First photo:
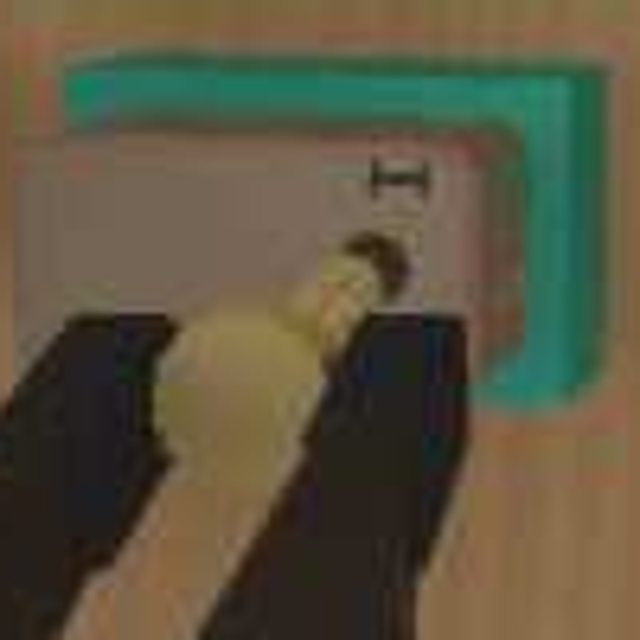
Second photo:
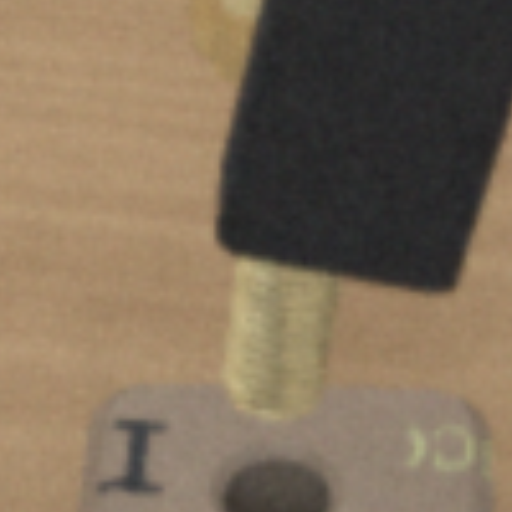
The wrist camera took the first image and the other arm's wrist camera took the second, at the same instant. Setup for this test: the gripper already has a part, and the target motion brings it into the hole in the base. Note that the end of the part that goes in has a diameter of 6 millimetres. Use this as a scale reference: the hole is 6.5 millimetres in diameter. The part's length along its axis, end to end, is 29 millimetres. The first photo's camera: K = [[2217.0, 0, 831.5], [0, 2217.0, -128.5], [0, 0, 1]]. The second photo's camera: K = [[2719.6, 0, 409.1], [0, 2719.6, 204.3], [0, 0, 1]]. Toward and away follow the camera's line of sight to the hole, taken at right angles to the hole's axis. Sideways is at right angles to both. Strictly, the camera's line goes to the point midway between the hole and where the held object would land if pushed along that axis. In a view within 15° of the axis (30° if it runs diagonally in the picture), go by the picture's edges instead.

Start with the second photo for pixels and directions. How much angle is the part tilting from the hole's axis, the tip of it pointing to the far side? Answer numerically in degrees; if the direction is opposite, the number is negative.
-3

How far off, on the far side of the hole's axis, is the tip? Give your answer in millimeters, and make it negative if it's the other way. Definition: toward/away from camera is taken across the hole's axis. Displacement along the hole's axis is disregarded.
0.7

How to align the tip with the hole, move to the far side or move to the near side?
near side

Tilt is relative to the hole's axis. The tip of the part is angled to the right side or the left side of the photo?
It is angled to the left side.

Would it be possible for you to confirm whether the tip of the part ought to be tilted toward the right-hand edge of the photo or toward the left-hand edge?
It ought to be tilted toward the right-hand edge.
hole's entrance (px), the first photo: (372, 270)
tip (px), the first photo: (350, 285)
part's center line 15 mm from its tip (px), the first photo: (299, 341)
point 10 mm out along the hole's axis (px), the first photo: (335, 292)
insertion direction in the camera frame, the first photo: [0.12, -0.02, 0.99]
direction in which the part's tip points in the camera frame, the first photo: [0.07, -0.13, 0.99]
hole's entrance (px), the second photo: (276, 490)
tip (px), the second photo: (272, 387)
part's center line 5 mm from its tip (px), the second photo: (282, 323)
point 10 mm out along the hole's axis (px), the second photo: (276, 372)
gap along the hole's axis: 8.1 mm
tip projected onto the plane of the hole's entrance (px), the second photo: (272, 481)
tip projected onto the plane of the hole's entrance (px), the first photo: (379, 267)
